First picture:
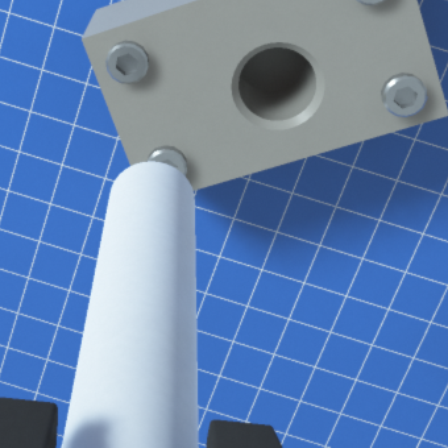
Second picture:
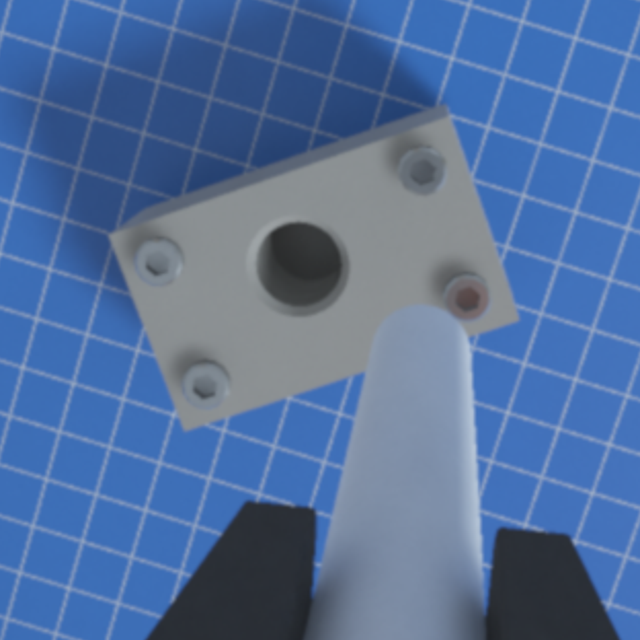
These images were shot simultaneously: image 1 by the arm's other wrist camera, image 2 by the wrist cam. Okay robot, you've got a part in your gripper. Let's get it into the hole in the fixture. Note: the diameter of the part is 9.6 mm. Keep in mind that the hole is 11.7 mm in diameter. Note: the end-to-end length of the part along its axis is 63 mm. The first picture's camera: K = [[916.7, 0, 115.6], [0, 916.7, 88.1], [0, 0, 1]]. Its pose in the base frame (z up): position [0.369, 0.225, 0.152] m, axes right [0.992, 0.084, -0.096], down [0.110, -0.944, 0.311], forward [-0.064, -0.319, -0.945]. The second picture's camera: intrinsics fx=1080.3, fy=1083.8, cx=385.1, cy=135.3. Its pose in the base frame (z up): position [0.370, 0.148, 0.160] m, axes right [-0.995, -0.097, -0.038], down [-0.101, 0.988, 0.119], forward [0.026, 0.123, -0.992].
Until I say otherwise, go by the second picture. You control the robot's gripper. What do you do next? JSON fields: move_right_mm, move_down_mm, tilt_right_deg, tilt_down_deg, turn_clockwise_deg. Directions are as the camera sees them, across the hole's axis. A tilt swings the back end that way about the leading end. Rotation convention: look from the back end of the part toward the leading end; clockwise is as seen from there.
{"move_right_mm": -16.7, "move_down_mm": 1.1, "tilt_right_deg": 1, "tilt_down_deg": 0, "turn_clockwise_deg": 0}
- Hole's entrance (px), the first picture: (277, 86)
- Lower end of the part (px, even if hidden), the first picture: (152, 197)
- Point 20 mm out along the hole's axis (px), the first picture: (288, 134)
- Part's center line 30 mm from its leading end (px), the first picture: (138, 352)
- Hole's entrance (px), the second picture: (297, 266)
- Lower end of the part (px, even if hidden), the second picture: (421, 349)
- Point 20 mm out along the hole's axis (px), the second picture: (277, 307)
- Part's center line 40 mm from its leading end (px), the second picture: (403, 554)
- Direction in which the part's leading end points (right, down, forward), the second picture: [0.06, -0.12, 0.99]
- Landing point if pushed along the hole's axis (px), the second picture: (422, 259)
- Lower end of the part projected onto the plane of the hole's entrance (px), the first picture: (166, 91)
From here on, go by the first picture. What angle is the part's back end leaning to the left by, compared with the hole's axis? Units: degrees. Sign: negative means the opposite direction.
-1
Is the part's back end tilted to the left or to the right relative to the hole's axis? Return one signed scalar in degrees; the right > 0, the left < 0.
1
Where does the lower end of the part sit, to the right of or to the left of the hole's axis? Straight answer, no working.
Left
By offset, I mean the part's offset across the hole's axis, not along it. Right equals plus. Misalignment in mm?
-16.7 mm
